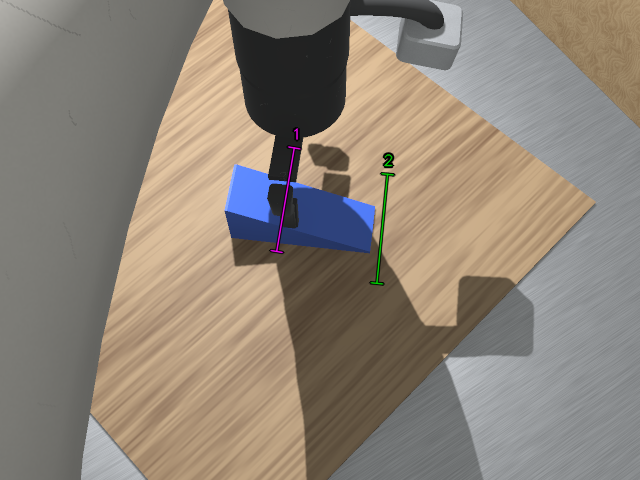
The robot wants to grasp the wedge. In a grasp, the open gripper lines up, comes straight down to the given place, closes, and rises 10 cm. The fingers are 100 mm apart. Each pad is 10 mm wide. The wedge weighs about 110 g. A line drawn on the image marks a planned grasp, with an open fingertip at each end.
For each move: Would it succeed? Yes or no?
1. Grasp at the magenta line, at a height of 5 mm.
Yes
